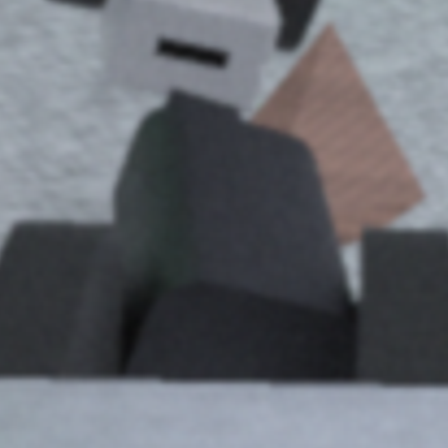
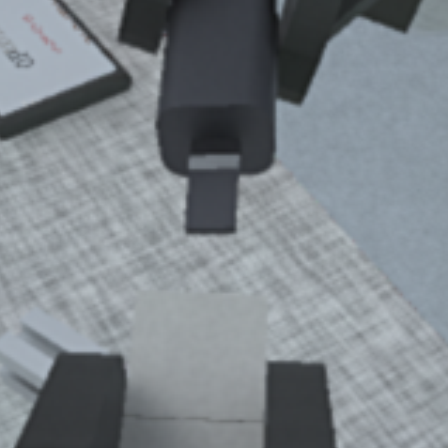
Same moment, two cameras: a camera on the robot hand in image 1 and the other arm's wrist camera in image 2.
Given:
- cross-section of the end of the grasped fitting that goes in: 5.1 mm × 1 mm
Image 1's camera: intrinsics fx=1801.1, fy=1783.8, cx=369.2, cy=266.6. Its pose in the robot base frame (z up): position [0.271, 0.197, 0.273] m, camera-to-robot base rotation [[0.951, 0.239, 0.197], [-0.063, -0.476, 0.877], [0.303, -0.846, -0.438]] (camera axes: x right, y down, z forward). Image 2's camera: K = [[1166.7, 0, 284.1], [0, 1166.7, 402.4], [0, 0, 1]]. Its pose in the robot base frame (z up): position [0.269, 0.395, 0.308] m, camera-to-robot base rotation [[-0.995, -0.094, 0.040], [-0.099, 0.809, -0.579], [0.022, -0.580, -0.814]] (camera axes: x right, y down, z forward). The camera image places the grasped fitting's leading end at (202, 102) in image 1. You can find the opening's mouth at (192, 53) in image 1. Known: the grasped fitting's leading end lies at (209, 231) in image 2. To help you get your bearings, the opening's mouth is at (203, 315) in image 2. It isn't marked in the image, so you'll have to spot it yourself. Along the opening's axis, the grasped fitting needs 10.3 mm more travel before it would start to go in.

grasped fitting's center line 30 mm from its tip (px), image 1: (237, 320)
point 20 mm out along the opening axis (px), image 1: (213, 156)
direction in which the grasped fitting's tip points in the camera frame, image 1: [-0.14, -0.49, 0.86]
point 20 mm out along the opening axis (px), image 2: (215, 159)
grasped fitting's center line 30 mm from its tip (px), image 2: (223, 38)
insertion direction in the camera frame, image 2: [-0.02, 0.84, -0.54]
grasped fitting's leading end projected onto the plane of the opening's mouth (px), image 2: (203, 315)
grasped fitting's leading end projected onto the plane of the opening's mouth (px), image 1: (192, 53)
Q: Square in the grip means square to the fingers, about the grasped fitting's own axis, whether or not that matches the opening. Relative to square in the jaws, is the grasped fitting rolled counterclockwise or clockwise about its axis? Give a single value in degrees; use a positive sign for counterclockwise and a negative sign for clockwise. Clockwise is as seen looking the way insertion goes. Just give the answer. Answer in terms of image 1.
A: -20
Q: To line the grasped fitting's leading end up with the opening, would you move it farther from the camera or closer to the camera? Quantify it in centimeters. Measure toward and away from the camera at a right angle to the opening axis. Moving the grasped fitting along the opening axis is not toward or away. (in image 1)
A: 0.0 cm
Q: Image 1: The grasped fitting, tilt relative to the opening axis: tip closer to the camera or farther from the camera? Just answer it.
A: closer
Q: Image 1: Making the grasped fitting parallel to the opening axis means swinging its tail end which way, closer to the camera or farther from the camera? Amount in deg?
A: closer, 3°
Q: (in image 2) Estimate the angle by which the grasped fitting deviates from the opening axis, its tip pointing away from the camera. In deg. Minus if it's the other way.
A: -3
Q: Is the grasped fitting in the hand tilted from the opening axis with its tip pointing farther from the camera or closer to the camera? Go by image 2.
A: closer
